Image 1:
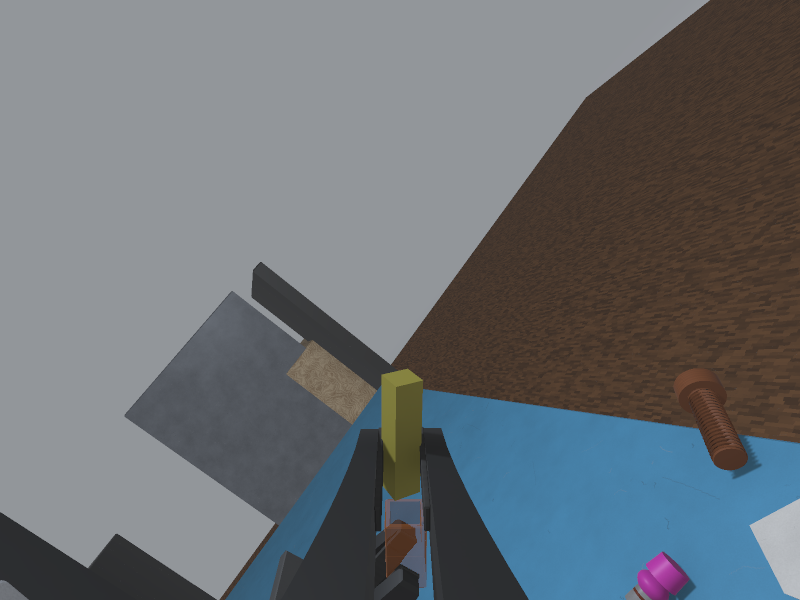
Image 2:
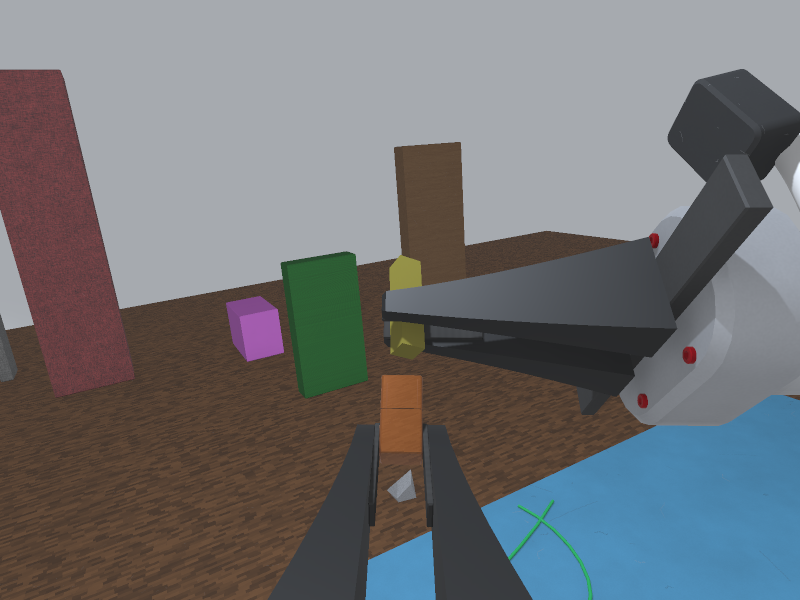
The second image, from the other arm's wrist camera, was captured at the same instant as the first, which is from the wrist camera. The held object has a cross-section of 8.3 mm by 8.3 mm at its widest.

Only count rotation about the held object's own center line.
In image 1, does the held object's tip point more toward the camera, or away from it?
Away
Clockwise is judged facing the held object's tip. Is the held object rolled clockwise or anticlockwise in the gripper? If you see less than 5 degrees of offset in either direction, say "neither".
Clockwise
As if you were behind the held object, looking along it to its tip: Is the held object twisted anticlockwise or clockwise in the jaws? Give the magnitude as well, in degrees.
Anticlockwise, 28.7 degrees
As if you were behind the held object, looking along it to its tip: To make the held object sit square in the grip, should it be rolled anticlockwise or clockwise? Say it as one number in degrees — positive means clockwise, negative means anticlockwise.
28.7
